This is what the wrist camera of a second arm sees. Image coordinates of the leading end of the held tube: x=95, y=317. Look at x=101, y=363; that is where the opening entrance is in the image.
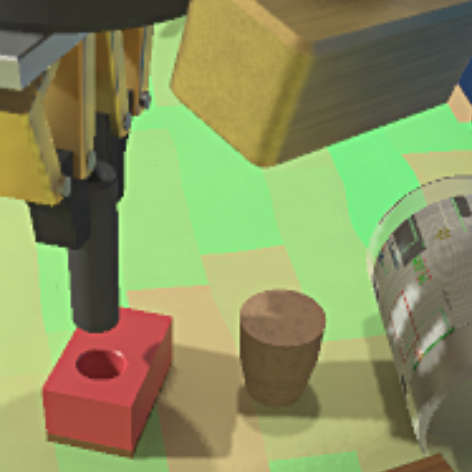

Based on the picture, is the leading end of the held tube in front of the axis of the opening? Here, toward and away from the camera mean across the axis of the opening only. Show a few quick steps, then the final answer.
Tip at x=95, y=317, opening at x=101, y=363
Gap along the axis ≈ 13.9 mm
Pushed straight in, it lands at x=98, y=355
Its miss has a component of 8.8 px away from the viewer
Scale that way ≈ 2.03 px/mm
Offset = 8.8 / 2.03 = 4.3 mm
=> no
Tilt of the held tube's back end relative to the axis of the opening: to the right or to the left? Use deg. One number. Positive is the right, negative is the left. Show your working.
Tip at x=95, y=317
30 mm back along its center line: x=92, y=230
If it were straight, that would be at x=90, y=224
The difference has a component of 1.4 px to the right
At about 3.68 px/mm, that's 1.4 / 3.68 = 0.4 mm
Its back end leans asin(0.4 / 30) = 1° that way, so its tip points to the left
=> 1
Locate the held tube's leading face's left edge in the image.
x=72, y=317
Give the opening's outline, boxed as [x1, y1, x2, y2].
[77, 349, 125, 378]
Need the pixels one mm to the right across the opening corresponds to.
3.3
